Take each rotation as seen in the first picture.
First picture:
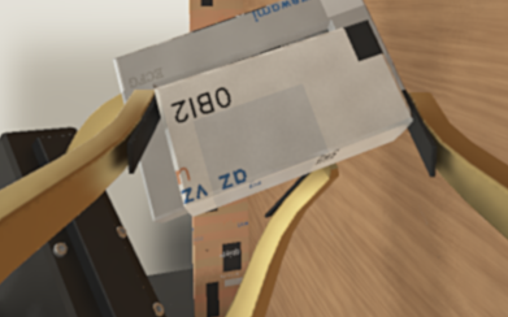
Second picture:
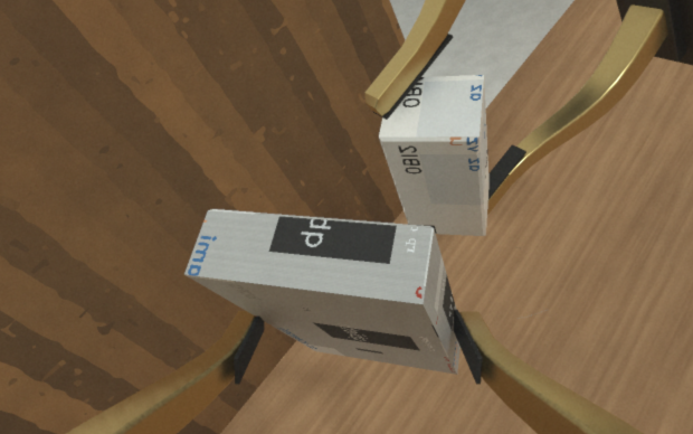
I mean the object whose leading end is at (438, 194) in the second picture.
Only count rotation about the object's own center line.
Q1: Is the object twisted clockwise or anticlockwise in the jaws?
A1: anticlockwise

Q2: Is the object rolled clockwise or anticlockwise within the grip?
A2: anticlockwise
